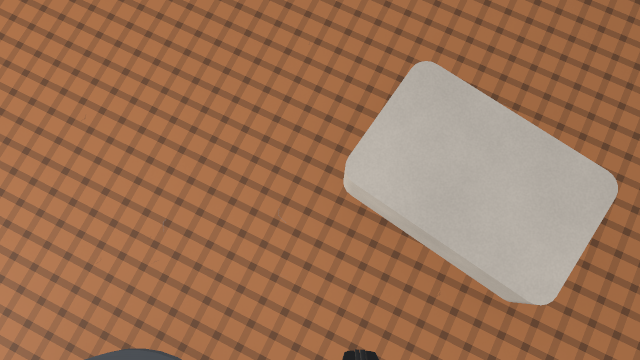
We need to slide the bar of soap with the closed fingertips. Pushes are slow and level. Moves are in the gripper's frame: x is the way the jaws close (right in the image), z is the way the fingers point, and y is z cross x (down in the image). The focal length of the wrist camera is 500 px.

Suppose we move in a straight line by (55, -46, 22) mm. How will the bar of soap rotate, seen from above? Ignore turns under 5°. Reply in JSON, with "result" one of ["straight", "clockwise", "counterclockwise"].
{"result": "counterclockwise"}

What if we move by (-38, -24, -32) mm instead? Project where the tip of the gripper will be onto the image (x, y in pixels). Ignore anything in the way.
(217, 348)

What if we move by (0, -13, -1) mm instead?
(360, 324)
